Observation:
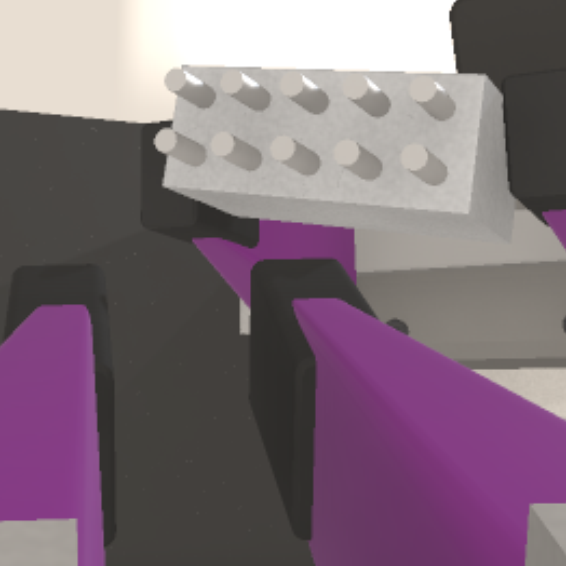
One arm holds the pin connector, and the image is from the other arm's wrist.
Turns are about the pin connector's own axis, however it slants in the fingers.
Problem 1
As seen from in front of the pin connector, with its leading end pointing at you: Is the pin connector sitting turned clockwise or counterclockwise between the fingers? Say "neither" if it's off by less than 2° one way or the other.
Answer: Clockwise
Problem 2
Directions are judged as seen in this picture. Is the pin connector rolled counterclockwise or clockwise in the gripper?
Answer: Clockwise
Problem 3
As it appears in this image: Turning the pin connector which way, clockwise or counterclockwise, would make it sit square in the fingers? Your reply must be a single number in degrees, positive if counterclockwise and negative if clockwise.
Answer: 10.1
